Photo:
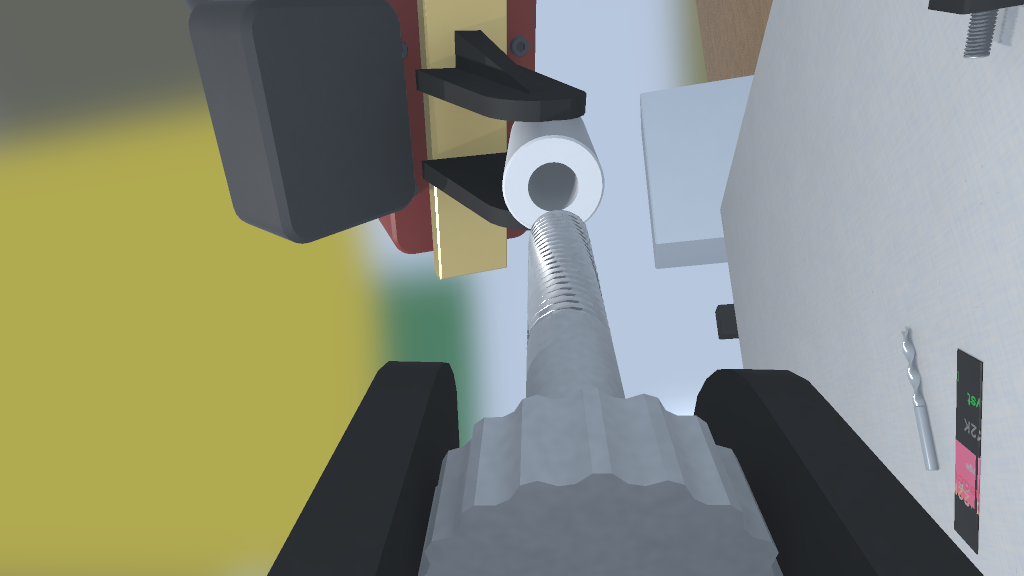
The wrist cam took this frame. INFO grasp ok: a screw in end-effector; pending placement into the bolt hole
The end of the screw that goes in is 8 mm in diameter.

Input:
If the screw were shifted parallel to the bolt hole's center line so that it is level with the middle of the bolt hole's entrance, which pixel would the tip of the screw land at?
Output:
(553, 187)

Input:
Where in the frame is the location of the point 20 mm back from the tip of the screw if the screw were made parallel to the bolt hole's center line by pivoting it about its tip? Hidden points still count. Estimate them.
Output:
(565, 311)

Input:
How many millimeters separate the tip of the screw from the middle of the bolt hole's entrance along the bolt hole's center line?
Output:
22.0 mm

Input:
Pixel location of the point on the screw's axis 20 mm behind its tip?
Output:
(565, 311)

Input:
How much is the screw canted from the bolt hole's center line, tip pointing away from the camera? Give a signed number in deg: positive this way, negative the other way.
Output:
0

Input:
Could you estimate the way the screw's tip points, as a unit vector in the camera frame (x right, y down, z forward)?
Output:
[0.03, -0.46, 0.89]

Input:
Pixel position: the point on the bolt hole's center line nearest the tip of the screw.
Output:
(558, 236)

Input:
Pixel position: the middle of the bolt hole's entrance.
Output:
(553, 187)
